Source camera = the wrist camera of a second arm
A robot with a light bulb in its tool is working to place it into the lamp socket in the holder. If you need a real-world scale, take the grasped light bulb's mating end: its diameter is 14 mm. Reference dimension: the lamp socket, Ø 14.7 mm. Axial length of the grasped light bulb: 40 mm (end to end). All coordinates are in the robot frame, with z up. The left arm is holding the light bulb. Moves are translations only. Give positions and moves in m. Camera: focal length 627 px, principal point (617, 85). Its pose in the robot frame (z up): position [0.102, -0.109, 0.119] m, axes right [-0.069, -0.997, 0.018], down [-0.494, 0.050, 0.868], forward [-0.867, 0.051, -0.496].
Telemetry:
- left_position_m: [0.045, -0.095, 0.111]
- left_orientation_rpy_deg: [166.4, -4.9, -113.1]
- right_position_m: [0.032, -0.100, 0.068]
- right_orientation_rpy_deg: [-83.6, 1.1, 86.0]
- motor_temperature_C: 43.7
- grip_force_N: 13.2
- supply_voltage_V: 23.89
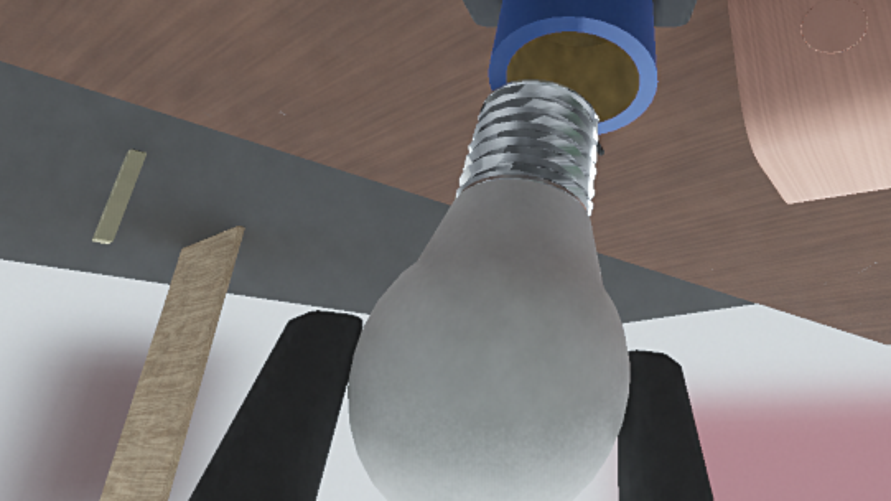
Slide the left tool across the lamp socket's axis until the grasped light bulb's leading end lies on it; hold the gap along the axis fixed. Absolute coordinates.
[0.050, -0.100, 0.110]
